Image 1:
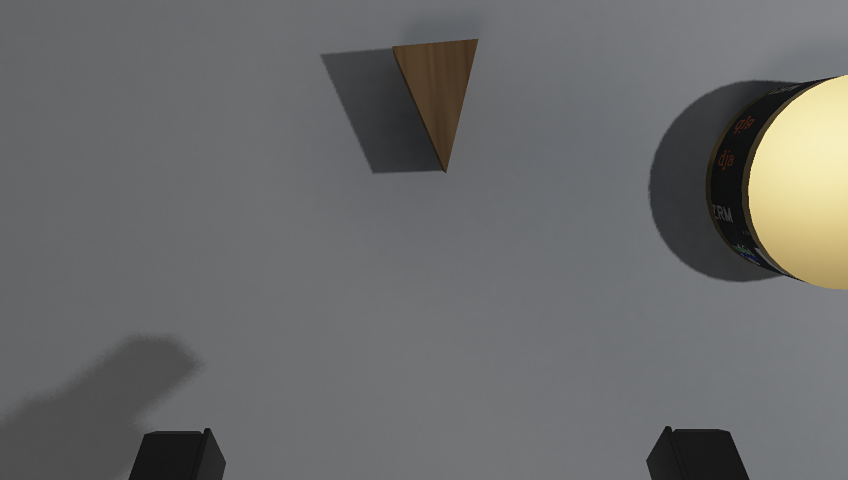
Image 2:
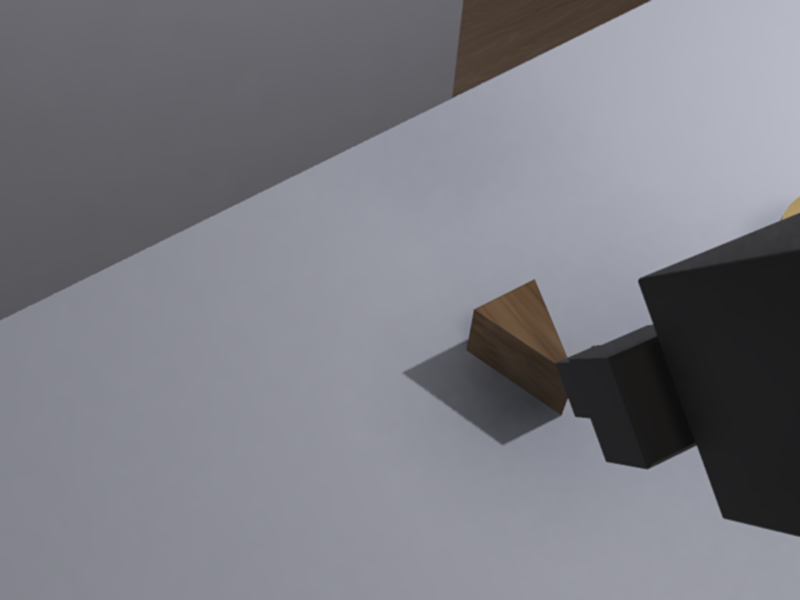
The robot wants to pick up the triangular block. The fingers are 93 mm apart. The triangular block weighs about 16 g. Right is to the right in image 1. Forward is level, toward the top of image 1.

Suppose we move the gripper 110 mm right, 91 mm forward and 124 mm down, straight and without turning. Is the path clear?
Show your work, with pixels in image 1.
Path of the gripper's tip: [438, 444] to [701, 77]
Height above the table: 148 mm to 24 mm
After 167 mm, a finger hits the can at [798, 118].
Answer: No.
